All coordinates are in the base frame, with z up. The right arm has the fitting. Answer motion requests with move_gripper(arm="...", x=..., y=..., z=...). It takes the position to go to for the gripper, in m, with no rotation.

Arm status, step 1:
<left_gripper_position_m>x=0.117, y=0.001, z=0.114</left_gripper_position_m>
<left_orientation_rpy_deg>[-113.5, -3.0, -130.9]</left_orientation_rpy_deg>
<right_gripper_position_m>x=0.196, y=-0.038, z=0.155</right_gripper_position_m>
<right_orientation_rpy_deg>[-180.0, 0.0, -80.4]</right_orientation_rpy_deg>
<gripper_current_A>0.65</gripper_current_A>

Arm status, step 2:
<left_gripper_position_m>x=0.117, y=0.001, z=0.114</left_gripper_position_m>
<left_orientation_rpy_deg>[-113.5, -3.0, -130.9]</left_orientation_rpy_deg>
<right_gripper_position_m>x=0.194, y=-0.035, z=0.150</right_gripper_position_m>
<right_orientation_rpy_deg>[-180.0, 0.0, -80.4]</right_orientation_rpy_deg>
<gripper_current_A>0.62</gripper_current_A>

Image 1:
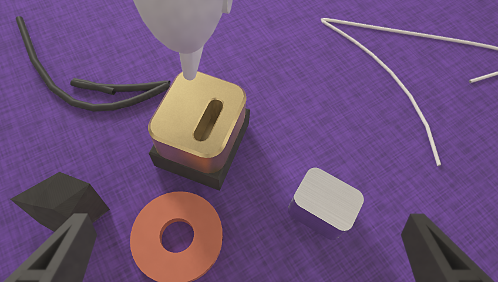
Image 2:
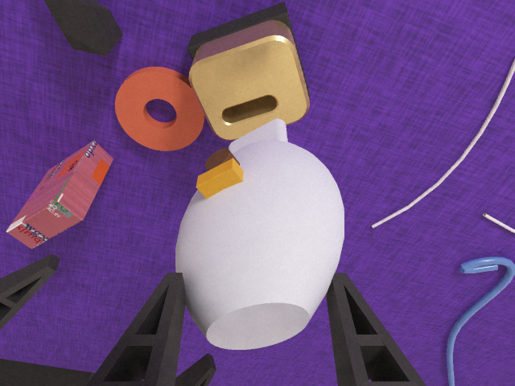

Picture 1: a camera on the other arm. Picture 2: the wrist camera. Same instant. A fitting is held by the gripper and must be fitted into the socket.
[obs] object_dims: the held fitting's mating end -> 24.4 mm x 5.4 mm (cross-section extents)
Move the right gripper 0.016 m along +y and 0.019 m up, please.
move_gripper(arm="right", x=0.194, y=-0.019, z=0.169)
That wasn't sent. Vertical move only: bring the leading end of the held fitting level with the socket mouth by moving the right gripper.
move_gripper(arm="right", x=0.194, y=-0.035, z=0.112)
